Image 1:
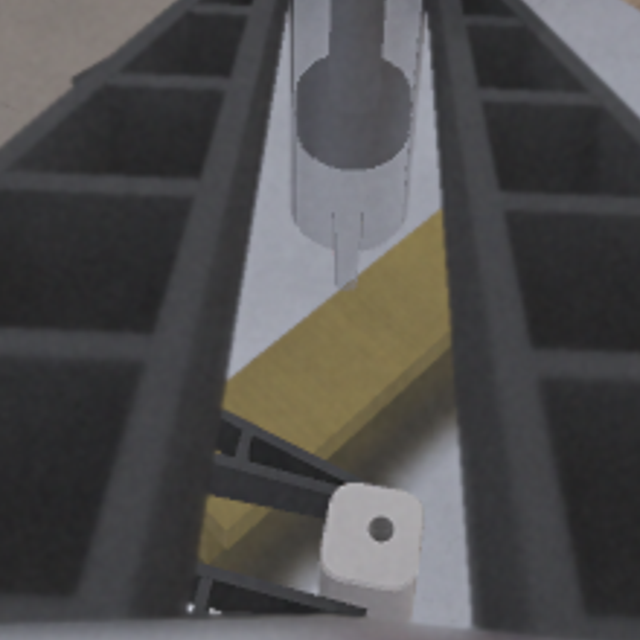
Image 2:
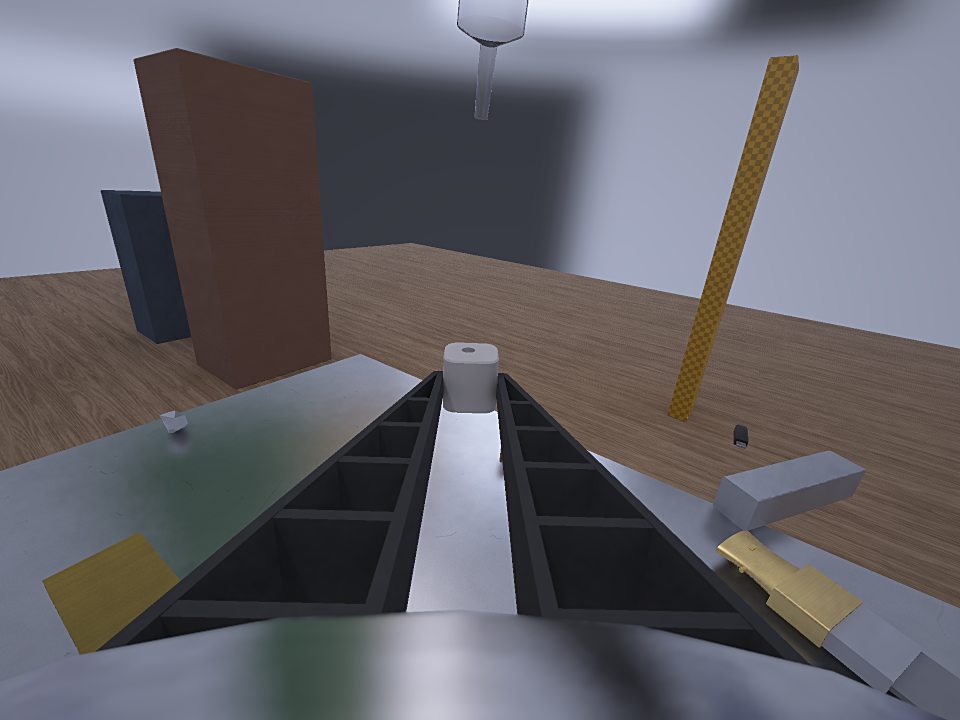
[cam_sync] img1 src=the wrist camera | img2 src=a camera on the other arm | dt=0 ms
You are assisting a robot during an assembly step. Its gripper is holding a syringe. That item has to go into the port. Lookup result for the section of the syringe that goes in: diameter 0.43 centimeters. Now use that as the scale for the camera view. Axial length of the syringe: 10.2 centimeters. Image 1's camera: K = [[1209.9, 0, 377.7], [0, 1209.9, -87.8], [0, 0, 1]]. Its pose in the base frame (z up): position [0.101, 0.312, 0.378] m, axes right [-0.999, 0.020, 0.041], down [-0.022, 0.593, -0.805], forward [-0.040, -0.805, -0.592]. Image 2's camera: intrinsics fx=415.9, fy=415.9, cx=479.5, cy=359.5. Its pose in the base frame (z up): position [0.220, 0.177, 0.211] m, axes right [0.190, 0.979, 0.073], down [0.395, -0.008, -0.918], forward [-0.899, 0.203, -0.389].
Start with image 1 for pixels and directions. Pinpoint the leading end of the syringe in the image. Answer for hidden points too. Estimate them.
[345, 281]
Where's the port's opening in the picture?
[381, 529]
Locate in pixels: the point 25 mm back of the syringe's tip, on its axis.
[350, 174]
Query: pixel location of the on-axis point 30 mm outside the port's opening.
[389, 433]
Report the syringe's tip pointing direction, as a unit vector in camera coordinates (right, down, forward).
[-0.04, 0.77, 0.63]
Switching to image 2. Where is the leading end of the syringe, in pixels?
[480, 118]
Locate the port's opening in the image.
[468, 350]
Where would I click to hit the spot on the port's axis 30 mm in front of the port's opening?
[471, 262]
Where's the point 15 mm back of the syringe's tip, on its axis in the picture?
[488, 50]
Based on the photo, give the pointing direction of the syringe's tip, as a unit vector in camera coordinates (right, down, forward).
[-0.12, 0.92, 0.38]
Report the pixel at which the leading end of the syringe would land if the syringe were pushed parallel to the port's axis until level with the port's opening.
[471, 359]
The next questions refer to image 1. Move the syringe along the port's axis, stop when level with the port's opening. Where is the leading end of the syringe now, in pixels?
[334, 527]
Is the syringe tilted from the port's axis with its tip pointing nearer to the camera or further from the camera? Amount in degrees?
4.8 deg further
